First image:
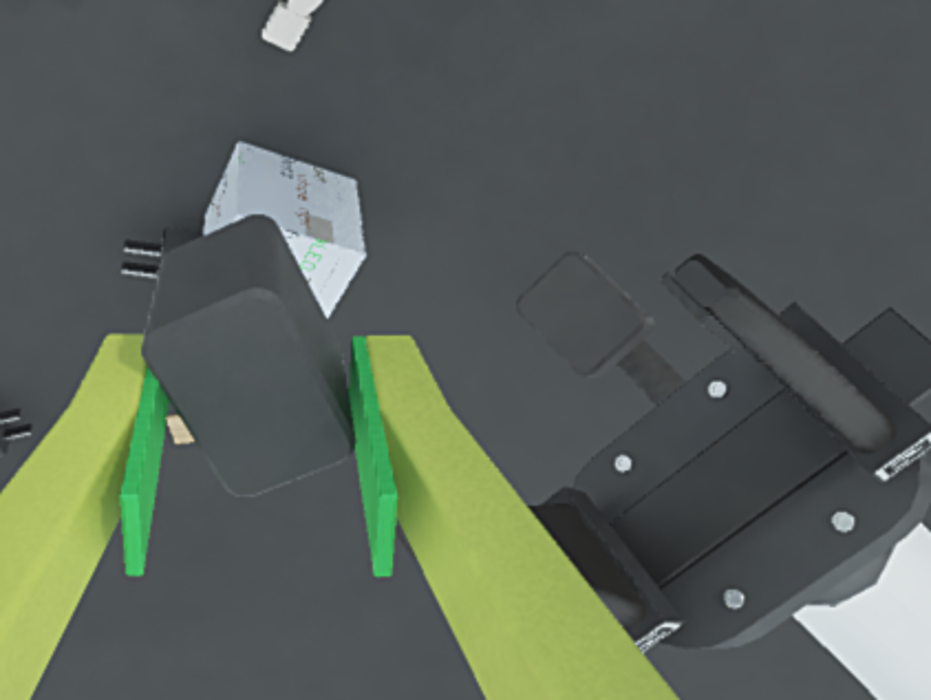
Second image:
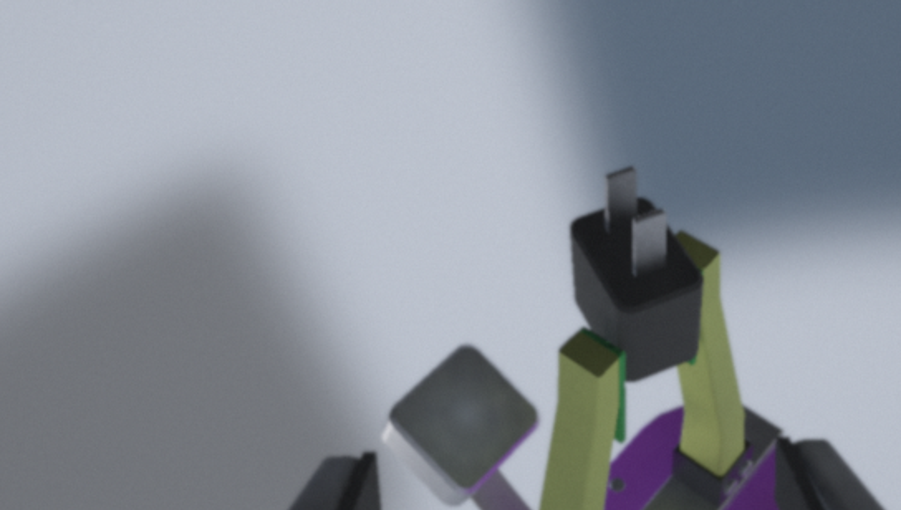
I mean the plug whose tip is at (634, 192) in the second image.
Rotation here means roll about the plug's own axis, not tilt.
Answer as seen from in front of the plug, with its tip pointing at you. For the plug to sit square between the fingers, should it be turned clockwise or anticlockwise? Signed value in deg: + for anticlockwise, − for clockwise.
26
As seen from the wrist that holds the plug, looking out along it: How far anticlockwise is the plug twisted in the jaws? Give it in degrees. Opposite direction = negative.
26
